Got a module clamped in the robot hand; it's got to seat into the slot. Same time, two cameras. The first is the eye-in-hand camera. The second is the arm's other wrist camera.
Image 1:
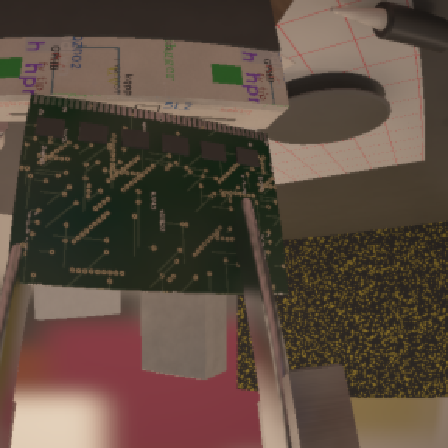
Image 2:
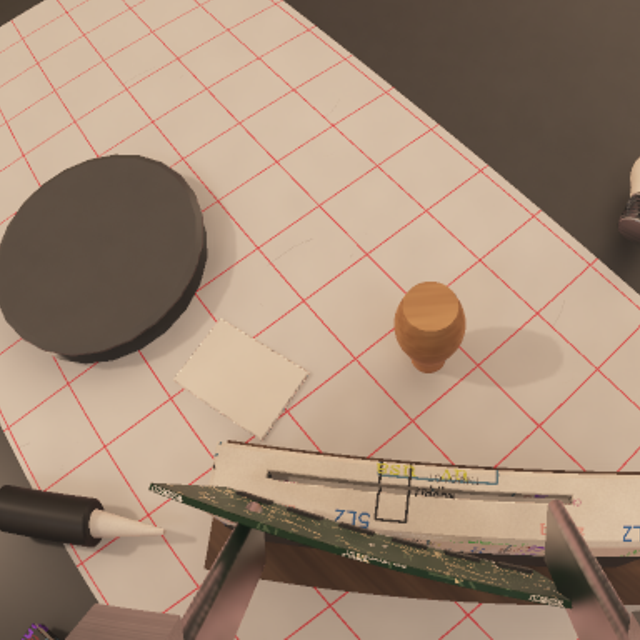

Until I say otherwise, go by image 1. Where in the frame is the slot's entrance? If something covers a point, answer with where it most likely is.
[125, 115]
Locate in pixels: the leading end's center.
[158, 112]
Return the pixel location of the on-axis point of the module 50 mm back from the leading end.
[161, 250]
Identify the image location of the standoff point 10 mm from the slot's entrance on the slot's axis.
[126, 139]
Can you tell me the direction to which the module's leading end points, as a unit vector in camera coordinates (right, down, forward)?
[0.00, -0.93, 0.37]
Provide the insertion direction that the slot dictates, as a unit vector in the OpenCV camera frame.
[-0.01, -0.98, 0.18]
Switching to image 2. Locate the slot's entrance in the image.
[419, 491]
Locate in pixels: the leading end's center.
[377, 535]
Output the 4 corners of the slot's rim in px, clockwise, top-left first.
[272, 470], [568, 495], [568, 503], [270, 479]
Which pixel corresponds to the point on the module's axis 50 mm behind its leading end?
[368, 552]
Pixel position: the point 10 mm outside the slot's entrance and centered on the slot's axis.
[419, 484]
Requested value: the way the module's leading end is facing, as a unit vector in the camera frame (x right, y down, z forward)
[0.00, 0.38, 0.92]
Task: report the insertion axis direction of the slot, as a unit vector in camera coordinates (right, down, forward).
[0.02, 0.56, 0.83]
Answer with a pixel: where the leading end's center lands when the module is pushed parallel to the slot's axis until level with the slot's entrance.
[378, 538]
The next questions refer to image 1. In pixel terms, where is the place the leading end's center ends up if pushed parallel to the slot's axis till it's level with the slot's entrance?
[157, 99]
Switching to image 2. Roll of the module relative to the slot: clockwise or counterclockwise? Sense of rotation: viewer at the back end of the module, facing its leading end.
Clockwise
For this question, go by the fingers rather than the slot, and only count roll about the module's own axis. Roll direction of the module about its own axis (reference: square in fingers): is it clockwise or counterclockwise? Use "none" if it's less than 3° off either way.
Clockwise
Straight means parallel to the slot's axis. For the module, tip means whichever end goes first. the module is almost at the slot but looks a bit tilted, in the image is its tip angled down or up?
its tip is angled up.
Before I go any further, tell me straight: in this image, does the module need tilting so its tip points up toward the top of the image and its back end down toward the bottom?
No
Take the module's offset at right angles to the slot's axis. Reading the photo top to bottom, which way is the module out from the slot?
Toward the bottom
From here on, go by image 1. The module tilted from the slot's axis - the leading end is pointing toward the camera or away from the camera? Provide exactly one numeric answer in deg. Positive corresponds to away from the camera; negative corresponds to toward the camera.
+11
